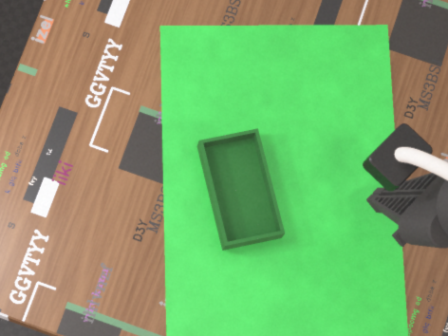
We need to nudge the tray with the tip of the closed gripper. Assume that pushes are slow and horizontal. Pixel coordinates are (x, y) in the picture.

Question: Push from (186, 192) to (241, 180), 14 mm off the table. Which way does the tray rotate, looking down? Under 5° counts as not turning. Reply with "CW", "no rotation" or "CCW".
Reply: CW
